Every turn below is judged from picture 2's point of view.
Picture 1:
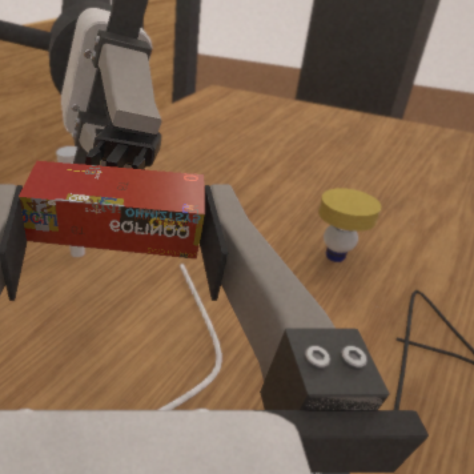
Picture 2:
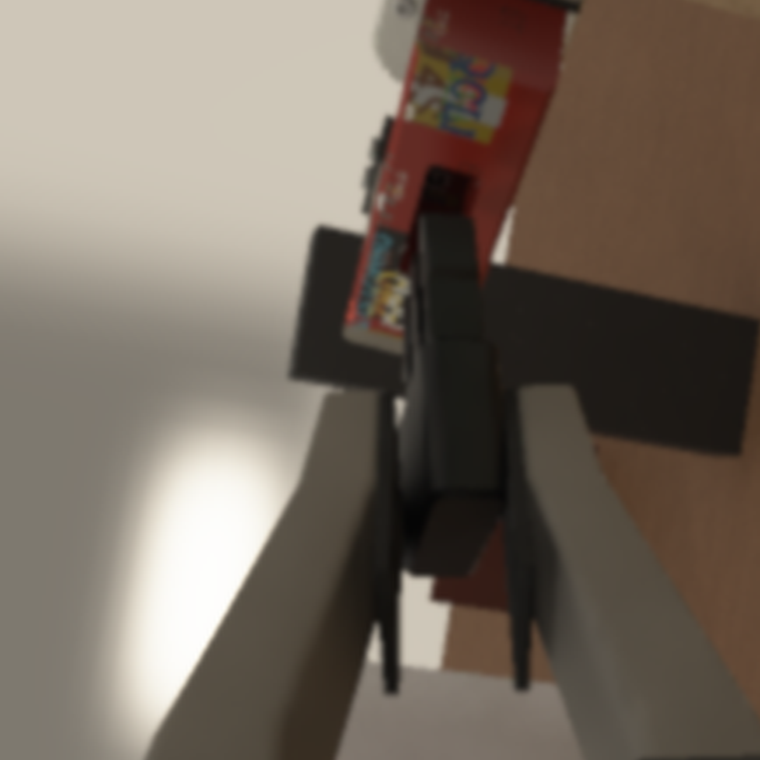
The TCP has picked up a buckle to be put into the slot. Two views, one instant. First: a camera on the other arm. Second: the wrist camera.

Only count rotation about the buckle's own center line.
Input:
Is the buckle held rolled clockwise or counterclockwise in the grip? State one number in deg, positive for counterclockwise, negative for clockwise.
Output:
-10.4

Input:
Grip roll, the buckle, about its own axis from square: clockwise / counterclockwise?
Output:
Clockwise
